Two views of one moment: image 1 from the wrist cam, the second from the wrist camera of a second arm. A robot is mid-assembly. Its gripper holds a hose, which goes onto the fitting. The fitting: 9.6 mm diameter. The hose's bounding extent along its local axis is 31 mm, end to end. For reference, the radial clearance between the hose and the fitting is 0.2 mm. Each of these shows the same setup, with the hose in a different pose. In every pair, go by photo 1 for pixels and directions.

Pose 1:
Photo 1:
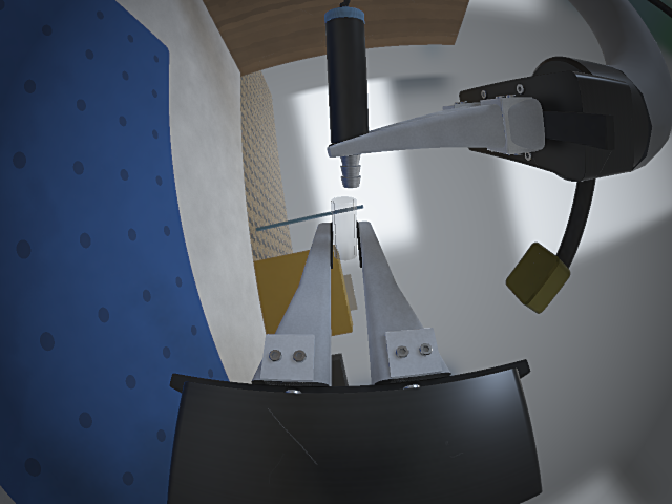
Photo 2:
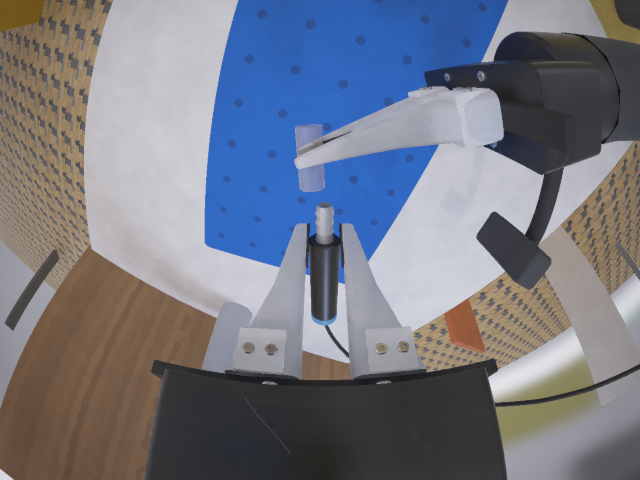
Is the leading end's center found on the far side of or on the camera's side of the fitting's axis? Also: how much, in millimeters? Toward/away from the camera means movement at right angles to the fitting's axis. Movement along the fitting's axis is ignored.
6 mm to the far side
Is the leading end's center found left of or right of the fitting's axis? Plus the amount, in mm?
4 mm left
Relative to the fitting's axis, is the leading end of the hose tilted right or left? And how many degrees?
0 deg
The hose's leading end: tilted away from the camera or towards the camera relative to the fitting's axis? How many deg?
3 deg towards

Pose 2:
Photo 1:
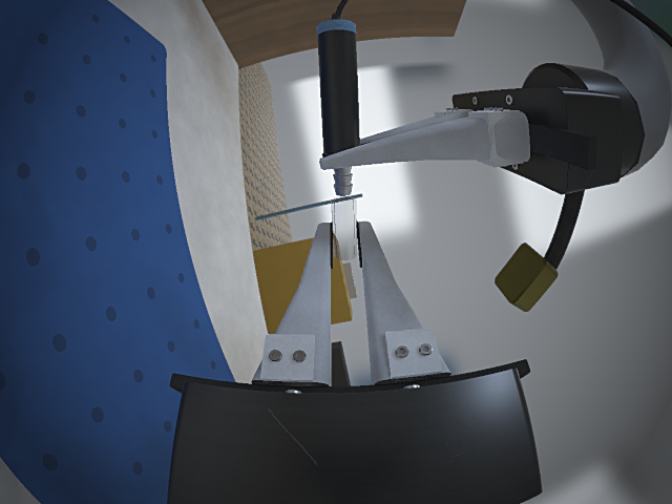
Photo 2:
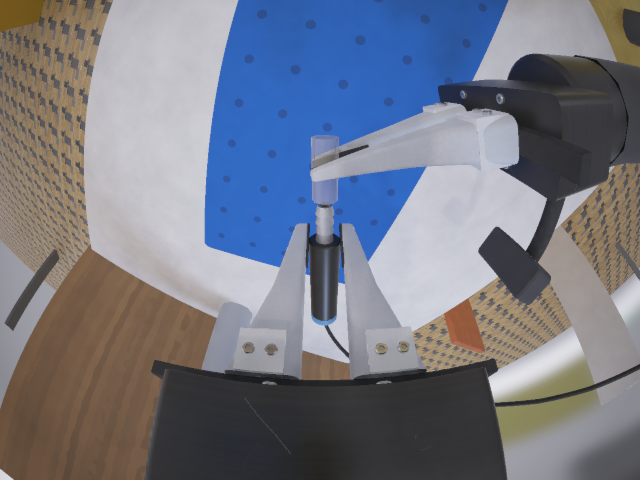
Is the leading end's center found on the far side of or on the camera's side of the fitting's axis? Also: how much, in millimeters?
0 mm
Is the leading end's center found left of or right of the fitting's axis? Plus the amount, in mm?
0 mm
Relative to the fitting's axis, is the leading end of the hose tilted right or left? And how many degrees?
0 deg
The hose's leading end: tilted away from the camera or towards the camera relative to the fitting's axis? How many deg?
0 deg
